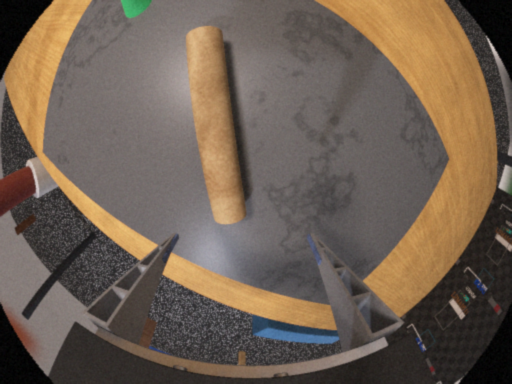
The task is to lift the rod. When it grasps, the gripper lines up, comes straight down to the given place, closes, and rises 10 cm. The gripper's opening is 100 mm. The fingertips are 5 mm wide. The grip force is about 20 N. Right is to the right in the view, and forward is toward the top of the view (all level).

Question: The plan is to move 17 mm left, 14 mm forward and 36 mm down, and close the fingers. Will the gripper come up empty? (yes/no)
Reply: yes

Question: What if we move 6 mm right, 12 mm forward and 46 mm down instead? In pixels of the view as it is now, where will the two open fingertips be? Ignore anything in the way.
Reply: [198, 197] and [302, 197]

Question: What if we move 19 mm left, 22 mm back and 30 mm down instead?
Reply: [176, 234] and [276, 236]

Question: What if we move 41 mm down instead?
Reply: [193, 211] and [295, 211]

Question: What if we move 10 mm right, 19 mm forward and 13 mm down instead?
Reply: [190, 207] and [317, 206]
